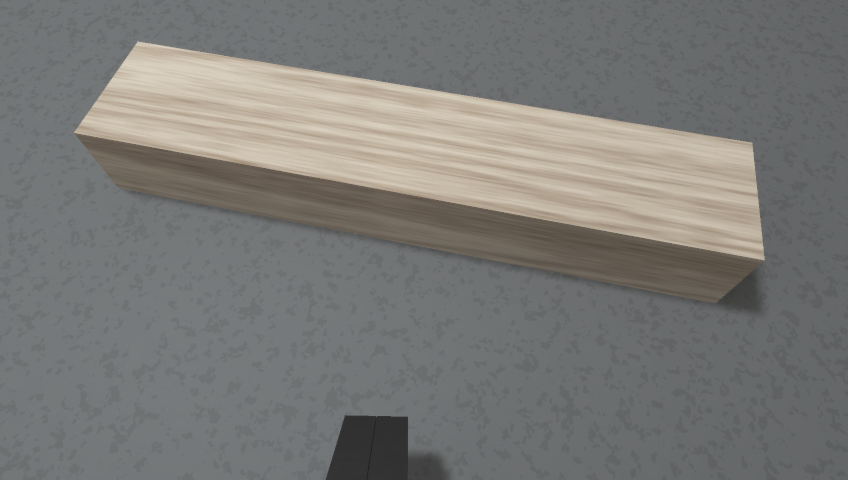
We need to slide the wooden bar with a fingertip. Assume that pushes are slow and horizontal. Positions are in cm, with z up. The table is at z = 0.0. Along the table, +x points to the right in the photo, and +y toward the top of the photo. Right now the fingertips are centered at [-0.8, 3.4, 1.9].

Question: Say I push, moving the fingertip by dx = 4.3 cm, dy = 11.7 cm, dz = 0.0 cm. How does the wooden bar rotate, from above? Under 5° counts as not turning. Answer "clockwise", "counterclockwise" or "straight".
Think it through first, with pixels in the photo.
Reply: The push goes from [376, 429] to [521, 67].
In the photo, it goes mostly up.
The center of mass is at [413, 166]. Projected to the push's height, it's at [413, 155].
The push's line passes right of the center of mass.
Pushing up, right of the center of mass, turns it counterclockwise.
Answer: counterclockwise

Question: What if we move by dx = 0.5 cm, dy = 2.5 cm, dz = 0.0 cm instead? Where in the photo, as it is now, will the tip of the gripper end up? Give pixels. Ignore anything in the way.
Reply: [401, 325]

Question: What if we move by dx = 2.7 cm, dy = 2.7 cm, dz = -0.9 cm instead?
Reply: [482, 331]
